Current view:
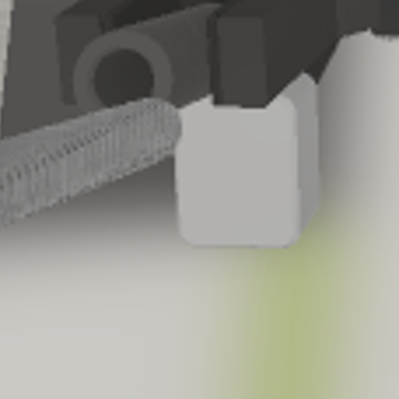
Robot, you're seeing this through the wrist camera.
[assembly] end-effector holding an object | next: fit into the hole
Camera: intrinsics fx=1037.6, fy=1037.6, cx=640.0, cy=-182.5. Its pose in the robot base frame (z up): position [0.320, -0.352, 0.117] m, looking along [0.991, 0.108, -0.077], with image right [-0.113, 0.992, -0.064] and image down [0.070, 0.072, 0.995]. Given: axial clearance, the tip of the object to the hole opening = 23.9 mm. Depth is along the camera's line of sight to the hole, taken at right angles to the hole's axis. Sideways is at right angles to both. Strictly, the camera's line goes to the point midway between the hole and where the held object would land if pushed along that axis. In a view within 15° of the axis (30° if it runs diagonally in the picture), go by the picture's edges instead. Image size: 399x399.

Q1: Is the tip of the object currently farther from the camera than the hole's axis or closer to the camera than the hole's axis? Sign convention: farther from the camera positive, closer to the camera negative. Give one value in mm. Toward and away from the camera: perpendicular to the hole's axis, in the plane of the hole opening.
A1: -15.6
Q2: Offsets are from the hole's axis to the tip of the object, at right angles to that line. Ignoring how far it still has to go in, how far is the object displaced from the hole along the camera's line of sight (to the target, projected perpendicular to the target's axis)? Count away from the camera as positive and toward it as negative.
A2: -15.6 mm
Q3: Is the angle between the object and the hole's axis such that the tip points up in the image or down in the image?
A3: down
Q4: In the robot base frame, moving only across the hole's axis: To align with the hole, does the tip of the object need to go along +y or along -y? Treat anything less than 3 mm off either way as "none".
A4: -y
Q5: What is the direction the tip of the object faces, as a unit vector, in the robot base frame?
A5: [0.99, 0.15, 0.04]
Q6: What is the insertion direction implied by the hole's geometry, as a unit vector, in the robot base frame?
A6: [0.99, 0.15, -0.03]
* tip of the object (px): (152, 129)
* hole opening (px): (121, 81)
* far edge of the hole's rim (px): (93, 93)
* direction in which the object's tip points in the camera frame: [0.04, 0.12, 0.99]
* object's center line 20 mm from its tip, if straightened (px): (78, 166)
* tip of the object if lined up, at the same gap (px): (39, 112)
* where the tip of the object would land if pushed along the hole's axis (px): (220, 96)
